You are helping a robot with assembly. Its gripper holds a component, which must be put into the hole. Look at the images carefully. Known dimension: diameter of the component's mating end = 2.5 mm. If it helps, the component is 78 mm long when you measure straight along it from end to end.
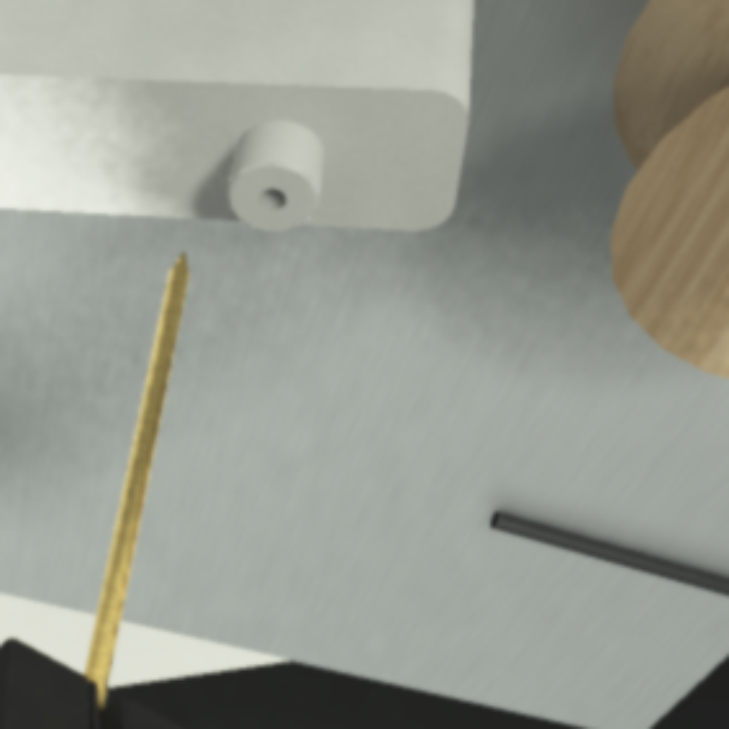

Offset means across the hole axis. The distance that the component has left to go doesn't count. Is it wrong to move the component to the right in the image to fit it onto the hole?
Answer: No
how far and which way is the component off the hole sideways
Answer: 9.1 mm left
